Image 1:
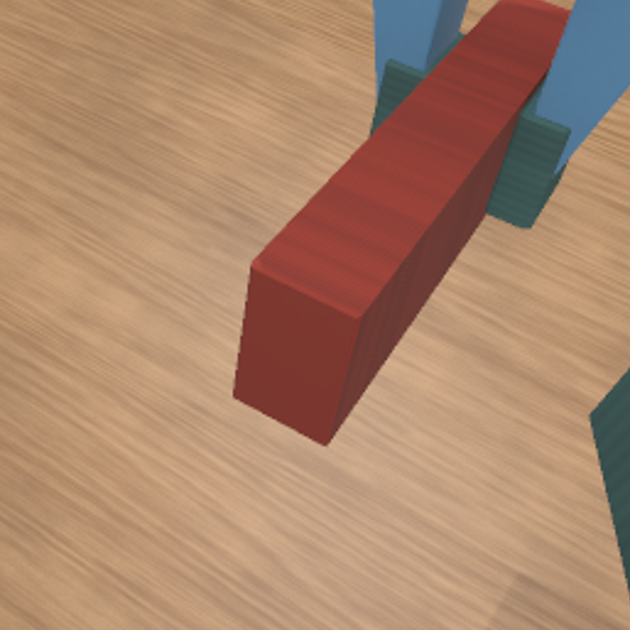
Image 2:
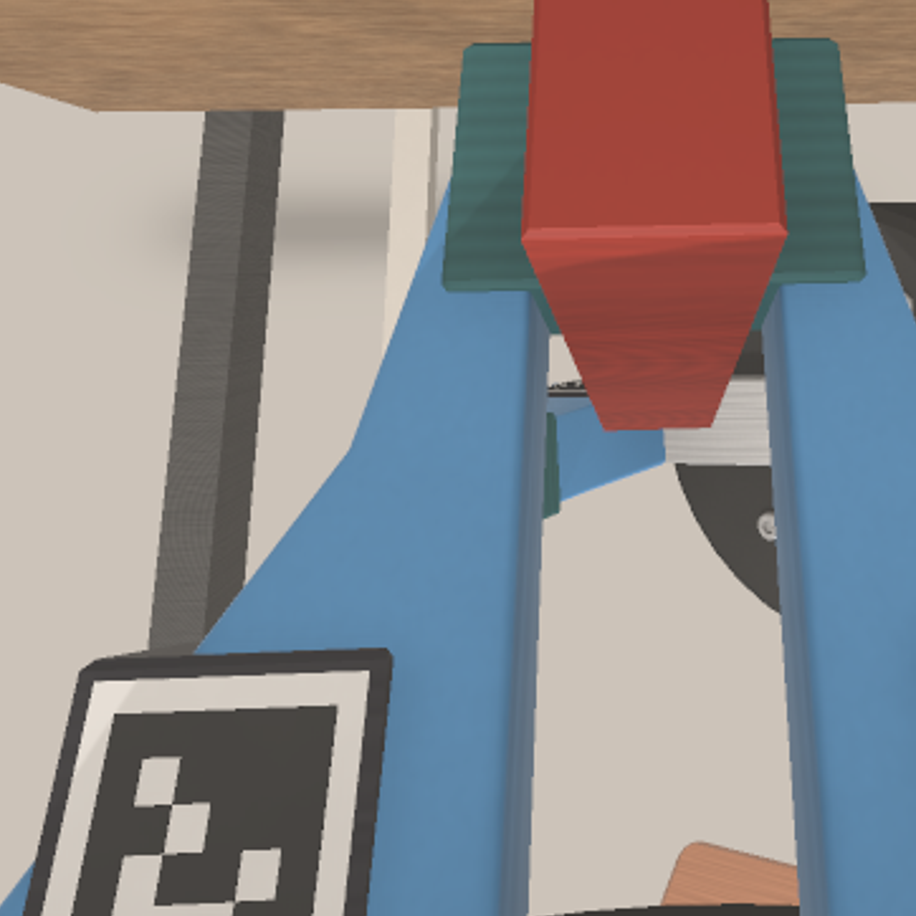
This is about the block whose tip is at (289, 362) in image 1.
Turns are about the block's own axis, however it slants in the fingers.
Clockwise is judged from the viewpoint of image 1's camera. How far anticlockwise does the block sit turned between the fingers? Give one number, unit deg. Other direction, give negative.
0.0
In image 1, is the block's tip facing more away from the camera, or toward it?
Toward
